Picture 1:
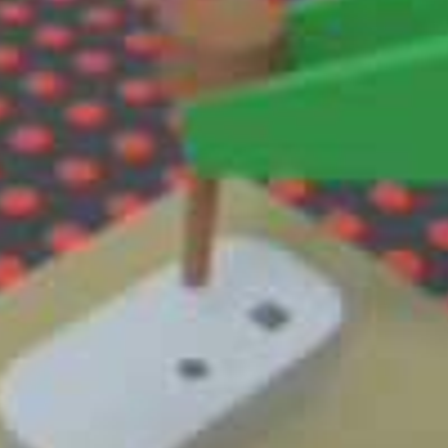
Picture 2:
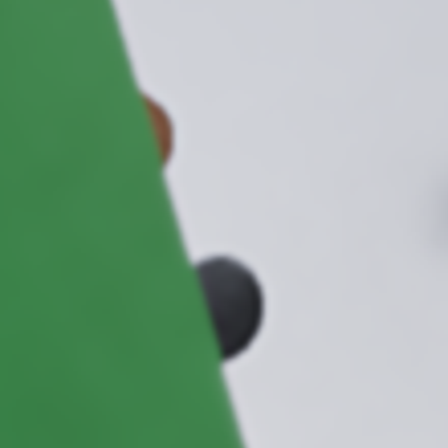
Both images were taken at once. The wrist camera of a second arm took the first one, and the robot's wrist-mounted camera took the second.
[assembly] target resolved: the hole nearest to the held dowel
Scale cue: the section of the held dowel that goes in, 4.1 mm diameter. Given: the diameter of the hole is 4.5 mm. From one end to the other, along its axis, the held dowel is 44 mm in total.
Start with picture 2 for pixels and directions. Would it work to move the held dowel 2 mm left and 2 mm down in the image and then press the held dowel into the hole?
Yes. It's already straight, so go ahead.
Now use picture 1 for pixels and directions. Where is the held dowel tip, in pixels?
(194, 283)
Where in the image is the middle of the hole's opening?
(194, 367)
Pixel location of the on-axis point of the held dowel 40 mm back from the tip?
(218, 41)
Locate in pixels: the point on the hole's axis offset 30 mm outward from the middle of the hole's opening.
(212, 207)
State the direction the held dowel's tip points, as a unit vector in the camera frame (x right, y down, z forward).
[-0.02, 0.69, 0.72]
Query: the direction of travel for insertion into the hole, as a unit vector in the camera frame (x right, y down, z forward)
[-0.03, 0.70, 0.71]
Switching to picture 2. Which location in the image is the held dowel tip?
(137, 147)
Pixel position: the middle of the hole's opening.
(216, 308)
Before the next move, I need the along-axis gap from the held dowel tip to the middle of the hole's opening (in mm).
14 mm
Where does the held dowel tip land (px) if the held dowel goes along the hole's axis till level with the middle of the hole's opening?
(263, 248)
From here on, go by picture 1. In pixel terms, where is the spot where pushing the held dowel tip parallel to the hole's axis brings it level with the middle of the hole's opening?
(186, 352)
